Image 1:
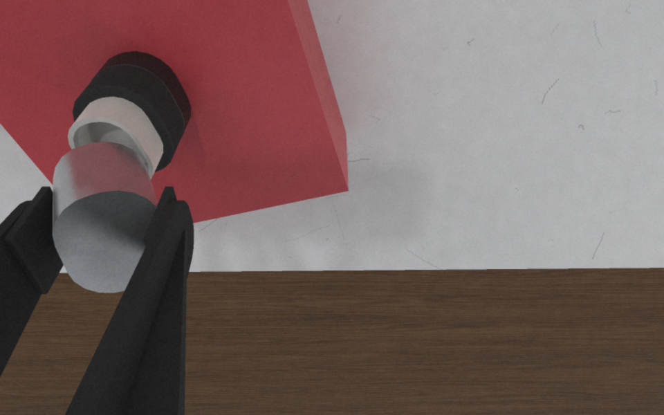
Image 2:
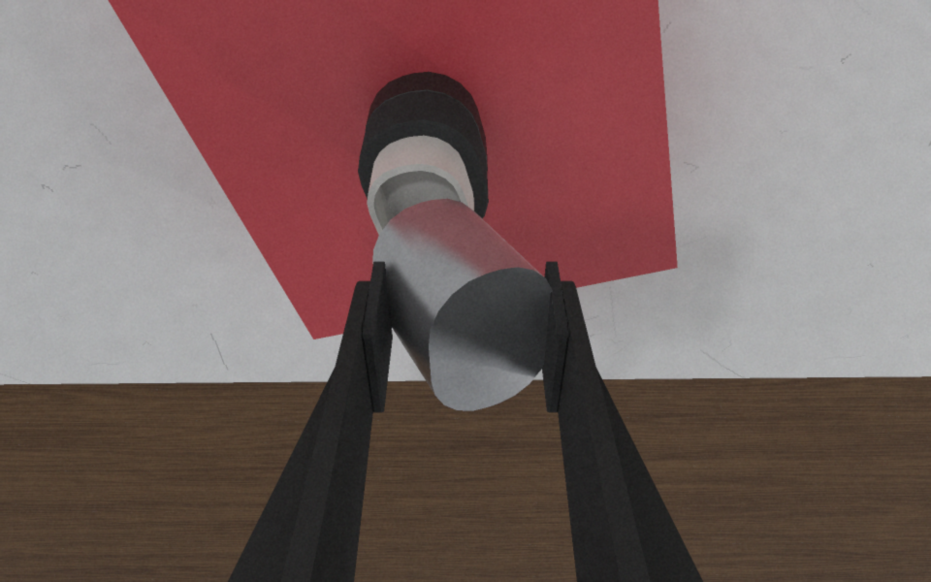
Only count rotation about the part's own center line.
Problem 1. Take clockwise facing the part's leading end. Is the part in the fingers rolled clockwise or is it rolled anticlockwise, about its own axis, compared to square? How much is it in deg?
clockwise, 1.7 degrees

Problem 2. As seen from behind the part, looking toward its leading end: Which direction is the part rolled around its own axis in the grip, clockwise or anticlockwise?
anticlockwise

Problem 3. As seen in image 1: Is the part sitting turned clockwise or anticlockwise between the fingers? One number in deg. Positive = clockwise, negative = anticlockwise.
-1.7

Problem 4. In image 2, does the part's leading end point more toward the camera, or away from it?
away
